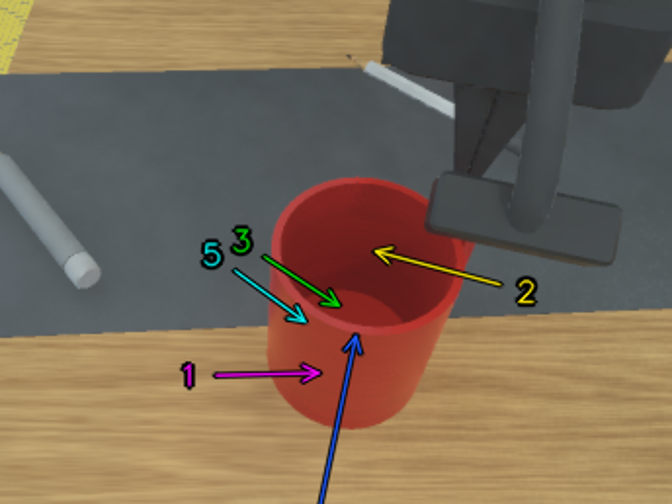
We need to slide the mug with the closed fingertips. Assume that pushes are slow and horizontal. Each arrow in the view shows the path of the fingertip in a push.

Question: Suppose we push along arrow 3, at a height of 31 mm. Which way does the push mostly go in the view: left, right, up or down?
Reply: right

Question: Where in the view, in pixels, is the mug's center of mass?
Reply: (363, 309)

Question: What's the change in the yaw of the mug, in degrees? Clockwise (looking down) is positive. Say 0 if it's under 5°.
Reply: 0
